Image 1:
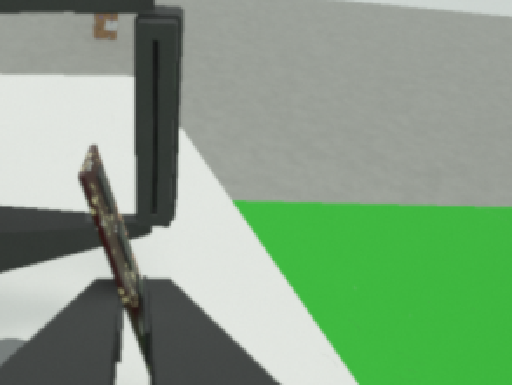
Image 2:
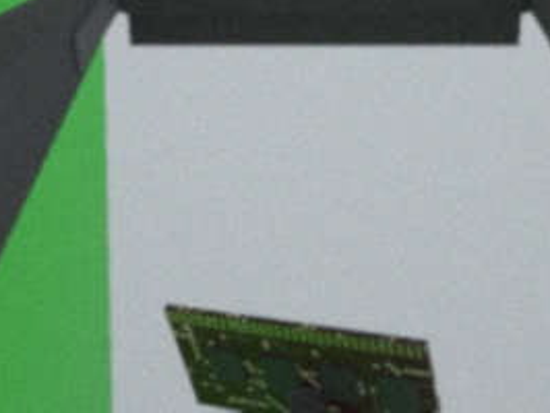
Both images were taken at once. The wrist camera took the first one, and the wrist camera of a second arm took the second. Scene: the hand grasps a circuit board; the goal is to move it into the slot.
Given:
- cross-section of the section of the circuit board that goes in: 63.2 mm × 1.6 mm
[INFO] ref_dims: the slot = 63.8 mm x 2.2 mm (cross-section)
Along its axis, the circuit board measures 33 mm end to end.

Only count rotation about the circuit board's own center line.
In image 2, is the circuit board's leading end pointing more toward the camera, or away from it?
Toward
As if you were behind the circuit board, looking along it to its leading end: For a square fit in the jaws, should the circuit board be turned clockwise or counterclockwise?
Clockwise
